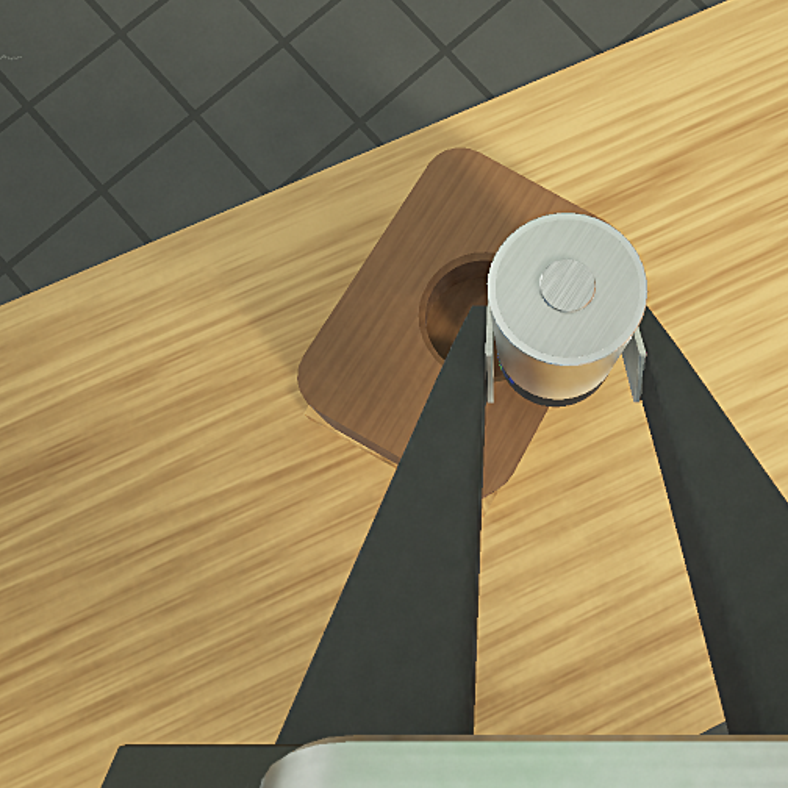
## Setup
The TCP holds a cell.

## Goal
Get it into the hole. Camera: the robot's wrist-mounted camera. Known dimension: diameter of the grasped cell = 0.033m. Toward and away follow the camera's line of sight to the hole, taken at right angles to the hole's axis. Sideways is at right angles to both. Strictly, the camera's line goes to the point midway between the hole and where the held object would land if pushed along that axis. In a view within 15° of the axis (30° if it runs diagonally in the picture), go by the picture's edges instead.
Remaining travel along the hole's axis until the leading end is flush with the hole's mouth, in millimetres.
2 mm
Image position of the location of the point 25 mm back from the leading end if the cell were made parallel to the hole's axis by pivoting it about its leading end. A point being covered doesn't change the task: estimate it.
(570, 326)
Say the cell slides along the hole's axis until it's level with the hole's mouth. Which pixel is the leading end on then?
(553, 351)
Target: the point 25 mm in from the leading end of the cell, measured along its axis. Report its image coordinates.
(559, 329)
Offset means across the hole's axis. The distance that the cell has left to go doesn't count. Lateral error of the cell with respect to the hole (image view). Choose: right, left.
Right
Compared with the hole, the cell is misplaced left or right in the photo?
Right
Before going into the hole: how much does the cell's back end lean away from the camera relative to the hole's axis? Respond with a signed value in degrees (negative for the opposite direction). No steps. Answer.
-4
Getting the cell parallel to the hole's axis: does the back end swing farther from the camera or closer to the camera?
Farther
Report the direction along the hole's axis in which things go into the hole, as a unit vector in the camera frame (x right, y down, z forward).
[-0.09, 0.25, 0.96]
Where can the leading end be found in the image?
(555, 350)
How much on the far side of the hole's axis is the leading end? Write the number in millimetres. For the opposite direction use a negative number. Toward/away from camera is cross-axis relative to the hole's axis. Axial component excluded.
-2
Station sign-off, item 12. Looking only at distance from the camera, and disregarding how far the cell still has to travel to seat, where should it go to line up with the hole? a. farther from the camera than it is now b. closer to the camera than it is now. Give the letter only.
a
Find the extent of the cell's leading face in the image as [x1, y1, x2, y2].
[497, 295, 612, 407]
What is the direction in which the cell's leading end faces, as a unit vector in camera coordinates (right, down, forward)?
[0.03, 0.22, 0.97]
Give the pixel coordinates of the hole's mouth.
(486, 315)
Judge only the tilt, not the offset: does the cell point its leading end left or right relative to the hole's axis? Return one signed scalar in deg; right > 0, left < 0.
6
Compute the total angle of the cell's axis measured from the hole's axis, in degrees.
7
